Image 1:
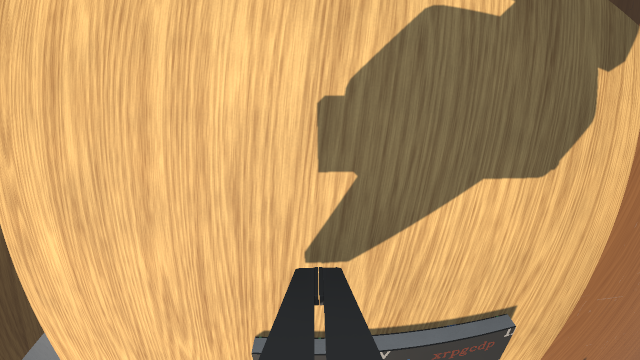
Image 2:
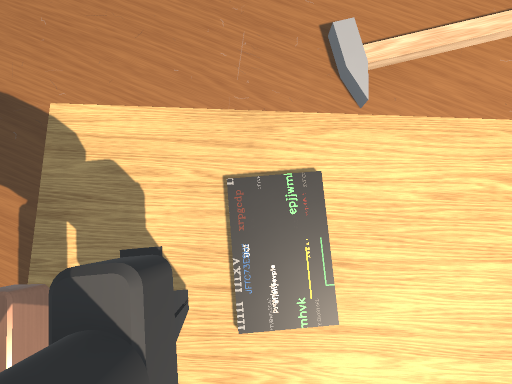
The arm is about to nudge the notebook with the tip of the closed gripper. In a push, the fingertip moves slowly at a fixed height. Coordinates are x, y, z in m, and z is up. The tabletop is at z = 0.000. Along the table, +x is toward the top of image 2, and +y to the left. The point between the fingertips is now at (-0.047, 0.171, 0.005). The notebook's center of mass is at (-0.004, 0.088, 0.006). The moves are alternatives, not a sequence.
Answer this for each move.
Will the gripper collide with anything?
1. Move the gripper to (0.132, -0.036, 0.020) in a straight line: Yes.
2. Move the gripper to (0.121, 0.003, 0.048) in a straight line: No.
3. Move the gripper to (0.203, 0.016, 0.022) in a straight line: Yes.
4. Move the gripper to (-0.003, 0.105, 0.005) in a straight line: Yes.
